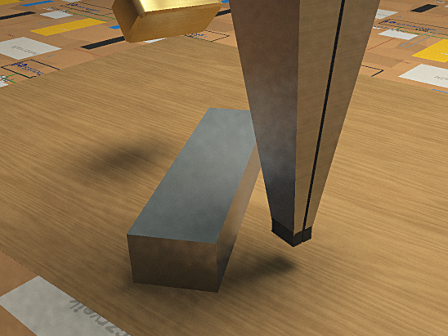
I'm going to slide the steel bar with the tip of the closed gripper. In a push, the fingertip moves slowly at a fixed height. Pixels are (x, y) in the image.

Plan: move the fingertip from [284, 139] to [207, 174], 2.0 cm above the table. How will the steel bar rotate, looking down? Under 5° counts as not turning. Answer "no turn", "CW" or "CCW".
CCW
